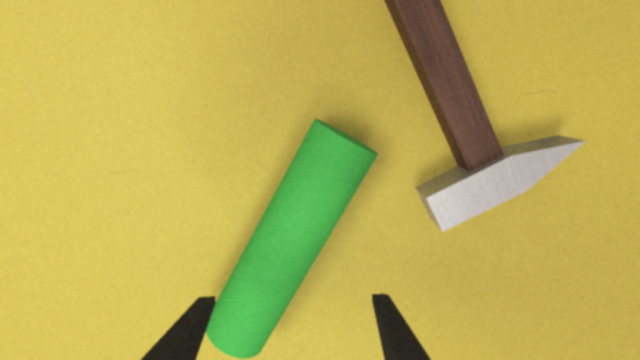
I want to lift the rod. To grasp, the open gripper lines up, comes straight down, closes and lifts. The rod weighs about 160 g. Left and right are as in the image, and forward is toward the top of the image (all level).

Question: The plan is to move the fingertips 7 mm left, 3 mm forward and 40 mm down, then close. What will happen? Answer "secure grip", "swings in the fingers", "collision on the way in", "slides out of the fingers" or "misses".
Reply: slides out of the fingers
